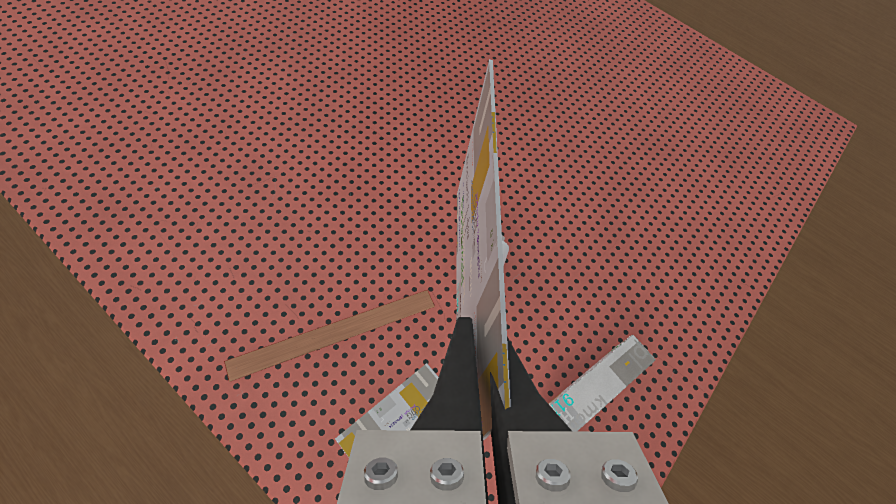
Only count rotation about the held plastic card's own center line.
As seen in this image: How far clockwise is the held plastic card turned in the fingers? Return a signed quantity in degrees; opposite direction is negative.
+8
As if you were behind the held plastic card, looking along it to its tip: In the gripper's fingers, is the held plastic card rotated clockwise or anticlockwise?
Clockwise
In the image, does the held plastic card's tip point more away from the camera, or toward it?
Away
